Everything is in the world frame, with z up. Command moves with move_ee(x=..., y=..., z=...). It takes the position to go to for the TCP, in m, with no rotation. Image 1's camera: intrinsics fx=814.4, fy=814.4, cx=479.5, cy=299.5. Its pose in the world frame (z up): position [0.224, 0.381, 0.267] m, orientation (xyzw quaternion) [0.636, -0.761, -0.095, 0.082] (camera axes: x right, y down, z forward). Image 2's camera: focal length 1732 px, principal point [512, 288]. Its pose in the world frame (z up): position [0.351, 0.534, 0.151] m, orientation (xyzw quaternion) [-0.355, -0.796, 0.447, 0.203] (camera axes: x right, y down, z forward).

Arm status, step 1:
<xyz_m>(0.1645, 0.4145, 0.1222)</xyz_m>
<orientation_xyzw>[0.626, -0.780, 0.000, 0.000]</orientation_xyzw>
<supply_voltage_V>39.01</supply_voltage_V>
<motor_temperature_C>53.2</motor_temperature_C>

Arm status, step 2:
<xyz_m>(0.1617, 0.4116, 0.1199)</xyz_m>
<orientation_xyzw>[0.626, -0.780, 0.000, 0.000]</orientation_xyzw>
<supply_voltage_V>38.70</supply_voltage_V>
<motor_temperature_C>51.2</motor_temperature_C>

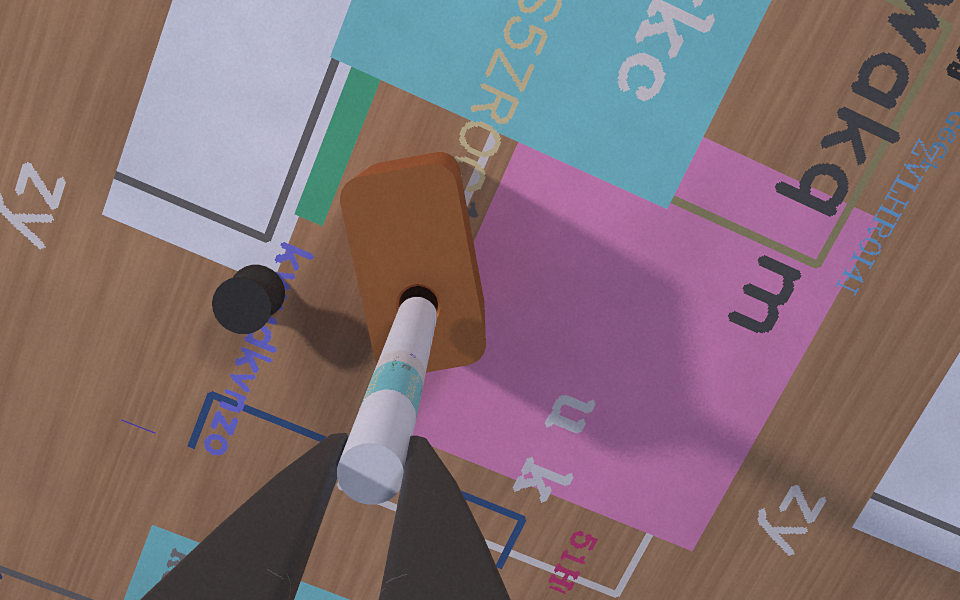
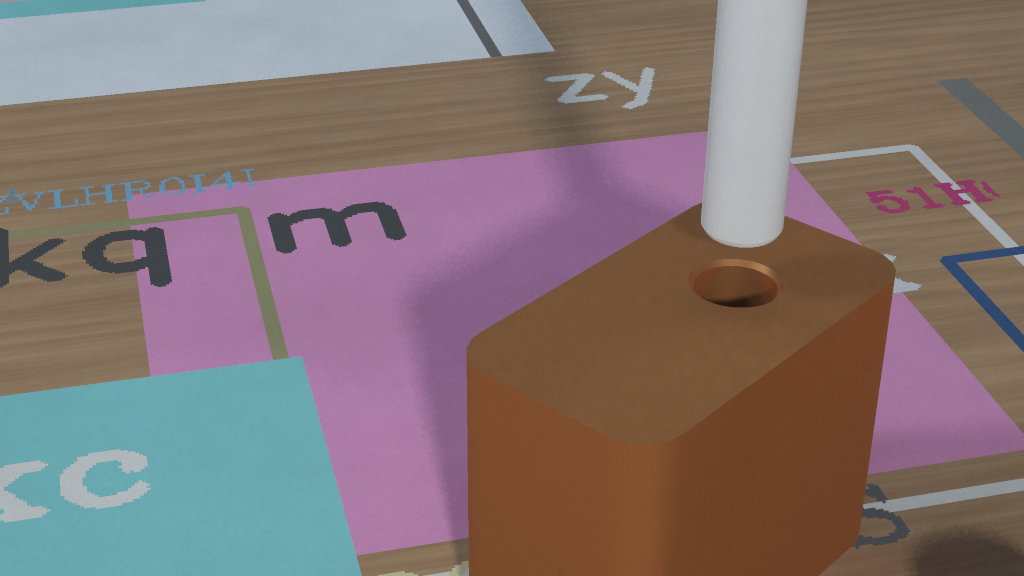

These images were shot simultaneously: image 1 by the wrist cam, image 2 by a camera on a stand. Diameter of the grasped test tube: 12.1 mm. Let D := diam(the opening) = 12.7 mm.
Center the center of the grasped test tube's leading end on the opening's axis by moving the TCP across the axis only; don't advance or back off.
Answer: move_ee(x=0.1624, y=0.4119, z=0.1199)
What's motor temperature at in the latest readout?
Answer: 51.2 C
